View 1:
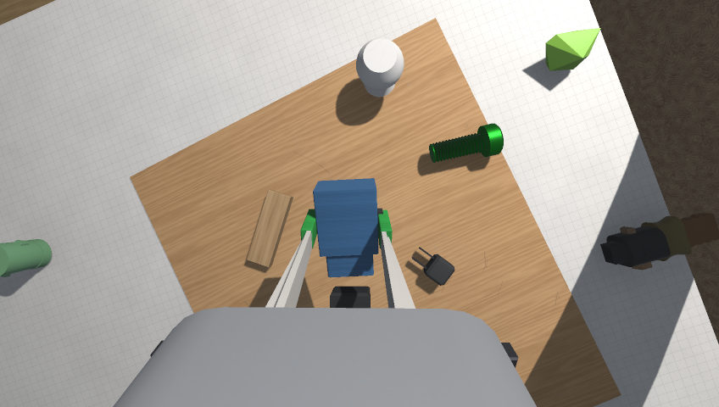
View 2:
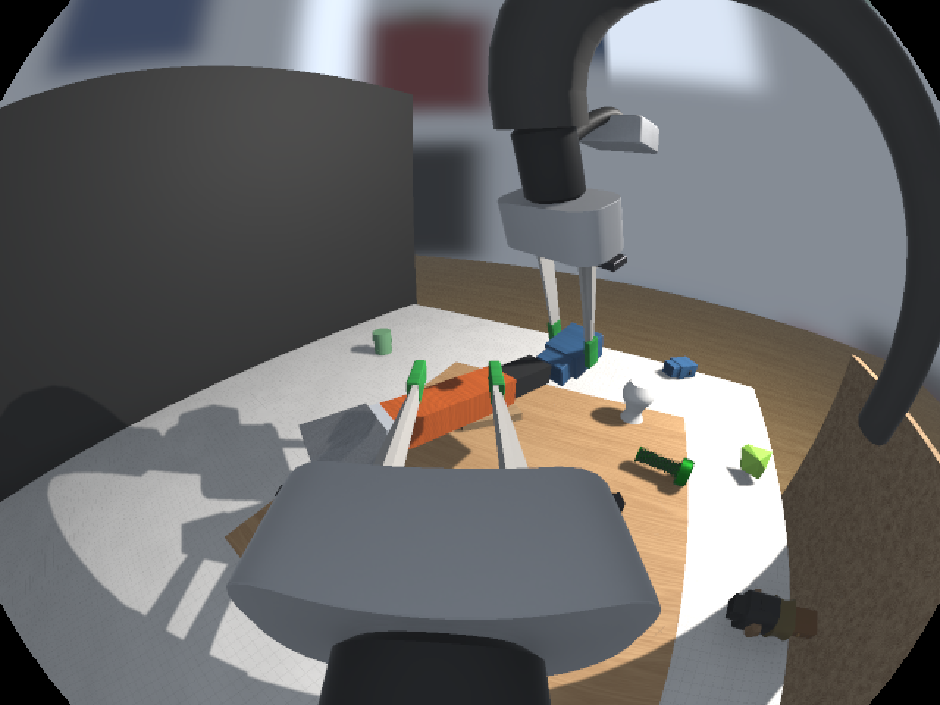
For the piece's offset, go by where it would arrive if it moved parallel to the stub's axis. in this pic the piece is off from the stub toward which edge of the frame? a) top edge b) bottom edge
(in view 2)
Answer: b
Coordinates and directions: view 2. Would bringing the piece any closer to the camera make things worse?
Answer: No
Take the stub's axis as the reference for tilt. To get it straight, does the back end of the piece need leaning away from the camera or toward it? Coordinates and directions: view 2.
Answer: Away from the camera
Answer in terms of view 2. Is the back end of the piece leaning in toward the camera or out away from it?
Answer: toward
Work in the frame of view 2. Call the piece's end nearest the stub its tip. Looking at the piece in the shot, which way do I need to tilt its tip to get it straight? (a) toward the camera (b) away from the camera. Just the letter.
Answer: a
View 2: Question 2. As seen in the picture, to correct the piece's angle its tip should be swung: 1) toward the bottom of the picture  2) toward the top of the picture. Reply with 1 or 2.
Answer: 2
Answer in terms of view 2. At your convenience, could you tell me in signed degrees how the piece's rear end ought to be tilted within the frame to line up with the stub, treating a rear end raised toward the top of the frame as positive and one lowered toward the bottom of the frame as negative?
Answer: -14°
